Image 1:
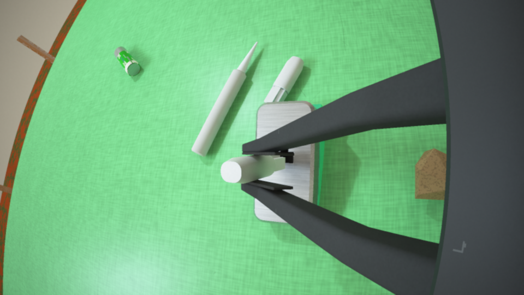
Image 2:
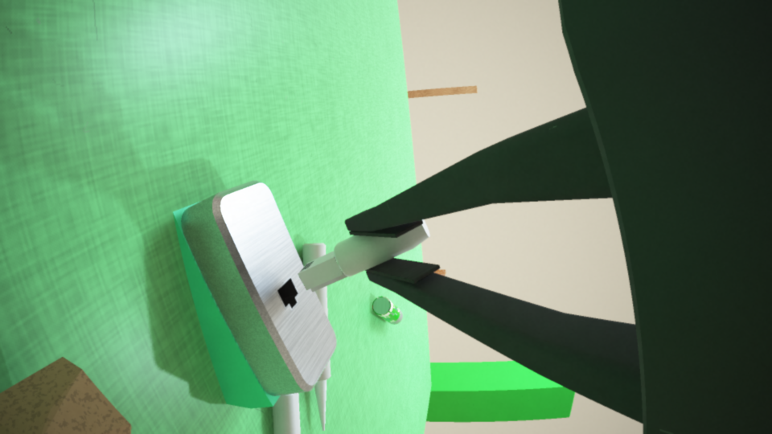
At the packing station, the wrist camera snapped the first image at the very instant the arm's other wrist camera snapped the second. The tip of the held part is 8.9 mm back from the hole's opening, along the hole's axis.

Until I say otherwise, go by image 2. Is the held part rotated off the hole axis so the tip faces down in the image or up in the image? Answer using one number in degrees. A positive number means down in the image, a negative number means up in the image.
6
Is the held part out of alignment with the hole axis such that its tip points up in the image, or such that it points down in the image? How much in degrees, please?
down, 6°
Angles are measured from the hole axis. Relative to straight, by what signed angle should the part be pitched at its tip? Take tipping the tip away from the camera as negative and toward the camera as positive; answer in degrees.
-4°
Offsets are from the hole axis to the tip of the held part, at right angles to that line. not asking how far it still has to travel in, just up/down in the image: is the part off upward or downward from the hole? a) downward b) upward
b
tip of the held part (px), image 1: [276, 162]
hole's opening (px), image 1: [284, 157]
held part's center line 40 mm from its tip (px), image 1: [237, 170]
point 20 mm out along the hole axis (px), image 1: [272, 157]
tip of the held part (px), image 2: [306, 276]
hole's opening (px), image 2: [288, 292]
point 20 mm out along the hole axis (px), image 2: [335, 278]
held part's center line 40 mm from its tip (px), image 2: [408, 230]
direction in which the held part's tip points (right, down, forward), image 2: [-0.89, 0.42, 0.19]
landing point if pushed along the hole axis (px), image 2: [286, 282]
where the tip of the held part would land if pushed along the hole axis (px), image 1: [281, 162]
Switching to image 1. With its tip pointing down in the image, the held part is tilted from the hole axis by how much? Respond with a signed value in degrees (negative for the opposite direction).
-5
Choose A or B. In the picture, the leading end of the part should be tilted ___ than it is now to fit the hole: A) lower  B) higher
A
